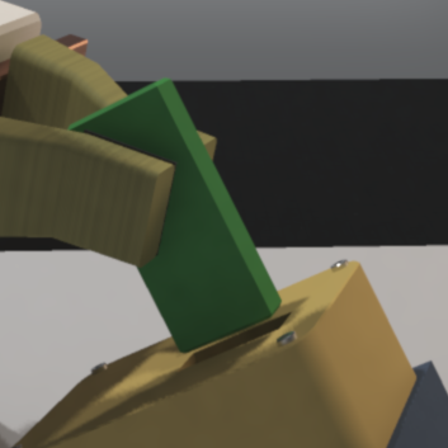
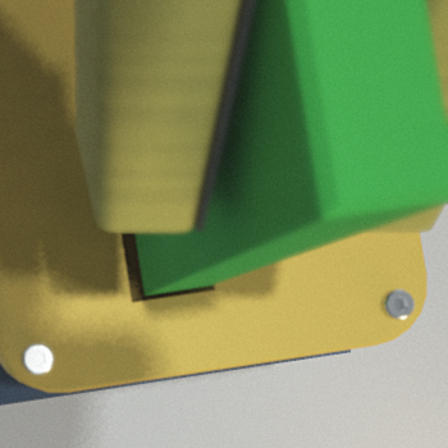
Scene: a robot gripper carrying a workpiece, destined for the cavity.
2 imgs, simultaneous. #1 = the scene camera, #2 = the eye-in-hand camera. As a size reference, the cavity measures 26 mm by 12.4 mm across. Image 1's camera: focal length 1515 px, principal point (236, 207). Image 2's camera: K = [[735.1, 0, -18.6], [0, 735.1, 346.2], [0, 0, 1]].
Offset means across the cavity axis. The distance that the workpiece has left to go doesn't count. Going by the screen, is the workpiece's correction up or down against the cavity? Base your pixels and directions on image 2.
The correction is up on the screen.

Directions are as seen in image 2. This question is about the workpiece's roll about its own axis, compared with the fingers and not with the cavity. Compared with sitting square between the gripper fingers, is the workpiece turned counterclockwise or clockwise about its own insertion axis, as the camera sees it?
Counterclockwise

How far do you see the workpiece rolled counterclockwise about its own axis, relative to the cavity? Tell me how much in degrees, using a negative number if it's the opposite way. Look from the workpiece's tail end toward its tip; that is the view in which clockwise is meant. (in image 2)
0
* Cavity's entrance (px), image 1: (235, 341)
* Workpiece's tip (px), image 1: (232, 330)
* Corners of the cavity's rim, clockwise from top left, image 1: (193, 353), (292, 311), (279, 328), (176, 371)
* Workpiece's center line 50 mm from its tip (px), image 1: (129, 125)
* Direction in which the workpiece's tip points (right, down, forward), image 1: [0.45, 0.89, 0.10]
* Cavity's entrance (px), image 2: (159, 209)
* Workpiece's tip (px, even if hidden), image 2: (163, 211)
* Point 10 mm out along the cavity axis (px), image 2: (177, 193)
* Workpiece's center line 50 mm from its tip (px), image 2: (329, 72)
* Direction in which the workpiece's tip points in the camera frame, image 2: [0.00, 0.03, 1.00]
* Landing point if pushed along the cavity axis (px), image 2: (159, 214)
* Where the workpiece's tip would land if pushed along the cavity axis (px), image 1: (238, 340)

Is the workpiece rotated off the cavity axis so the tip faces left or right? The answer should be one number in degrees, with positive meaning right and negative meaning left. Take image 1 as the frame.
0

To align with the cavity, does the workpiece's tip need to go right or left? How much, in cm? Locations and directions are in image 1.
Left, 0.07 cm
